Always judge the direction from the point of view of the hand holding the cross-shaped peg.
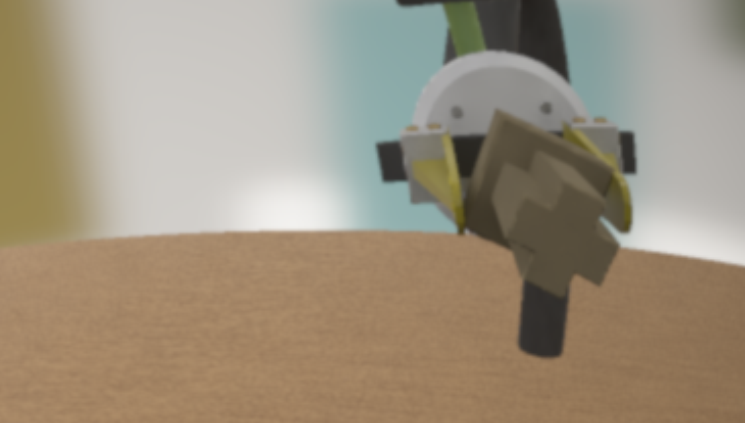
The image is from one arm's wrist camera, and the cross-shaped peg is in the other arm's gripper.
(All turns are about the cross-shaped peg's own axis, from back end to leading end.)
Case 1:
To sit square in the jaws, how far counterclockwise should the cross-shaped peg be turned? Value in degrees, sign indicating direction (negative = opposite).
-27
